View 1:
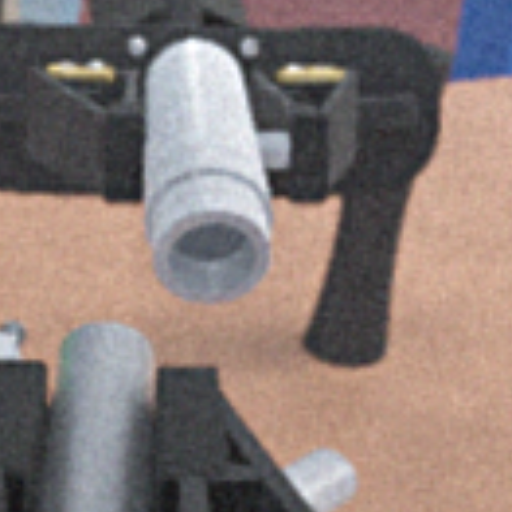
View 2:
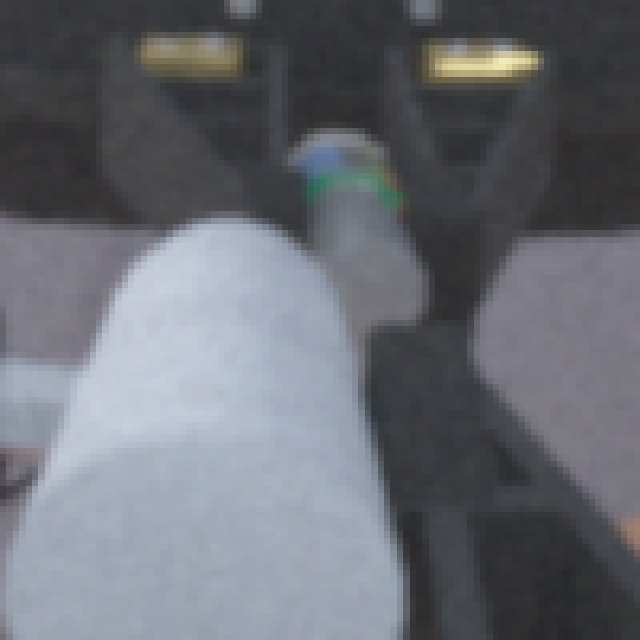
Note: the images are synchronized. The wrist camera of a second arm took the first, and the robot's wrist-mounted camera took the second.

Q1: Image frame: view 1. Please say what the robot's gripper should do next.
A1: Move the held part 1.59 cm left and 0.27 cm to the far side. Then slide it straight on.
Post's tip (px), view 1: (106, 357)
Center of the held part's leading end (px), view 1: (212, 259)
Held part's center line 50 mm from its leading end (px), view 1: (198, 127)
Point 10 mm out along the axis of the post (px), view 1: (109, 316)
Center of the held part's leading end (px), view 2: (229, 307)
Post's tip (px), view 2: (368, 293)
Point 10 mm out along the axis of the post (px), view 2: (375, 313)
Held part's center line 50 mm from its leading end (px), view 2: (214, 473)
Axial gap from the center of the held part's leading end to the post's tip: 2.15 cm
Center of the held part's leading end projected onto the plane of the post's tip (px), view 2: (232, 263)
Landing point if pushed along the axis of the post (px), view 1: (220, 341)
